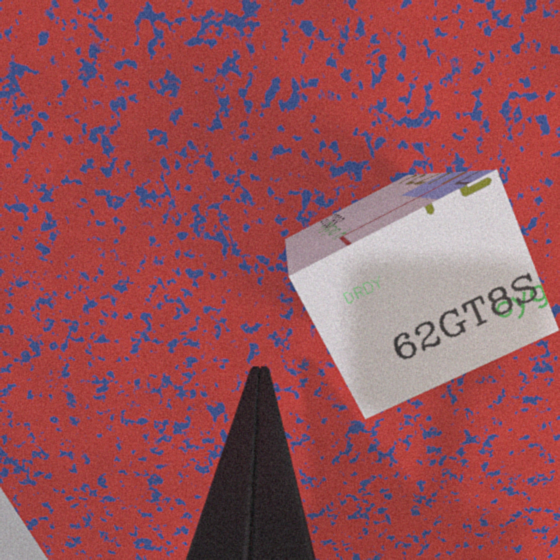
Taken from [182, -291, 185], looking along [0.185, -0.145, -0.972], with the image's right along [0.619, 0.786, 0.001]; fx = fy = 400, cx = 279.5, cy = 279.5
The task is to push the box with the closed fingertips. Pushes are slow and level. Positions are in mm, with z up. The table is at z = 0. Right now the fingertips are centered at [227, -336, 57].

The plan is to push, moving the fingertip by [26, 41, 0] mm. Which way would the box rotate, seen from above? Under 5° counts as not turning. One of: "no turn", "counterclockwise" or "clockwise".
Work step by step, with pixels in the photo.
The push goes from [260, 369] to [399, 356].
In the photo, it goes mostly right.
The center of mass is at [390, 274]. Projected to the push's height, it's at [406, 287].
The push's line passes below the center of mass.
Pushing right, below the center of mass, turns it counterclockwise.
Answer: counterclockwise

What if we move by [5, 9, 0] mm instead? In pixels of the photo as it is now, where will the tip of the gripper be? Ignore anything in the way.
[289, 365]

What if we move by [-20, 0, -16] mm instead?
[228, 310]

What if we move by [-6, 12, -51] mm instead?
[278, 295]

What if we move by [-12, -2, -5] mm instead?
[233, 341]
